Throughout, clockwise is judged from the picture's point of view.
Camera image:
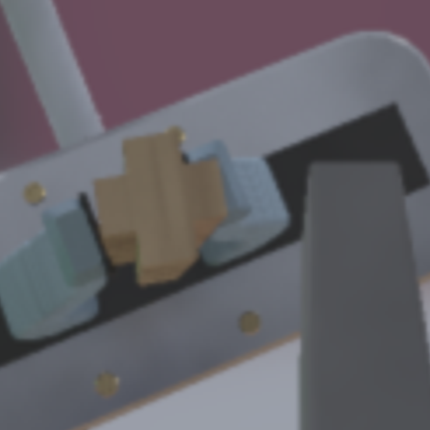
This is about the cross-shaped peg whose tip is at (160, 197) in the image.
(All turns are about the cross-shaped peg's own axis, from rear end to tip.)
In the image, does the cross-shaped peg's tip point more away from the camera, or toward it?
Toward
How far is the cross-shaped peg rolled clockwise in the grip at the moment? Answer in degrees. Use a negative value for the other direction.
13
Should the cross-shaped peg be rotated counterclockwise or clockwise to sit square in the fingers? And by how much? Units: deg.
13° counterclockwise
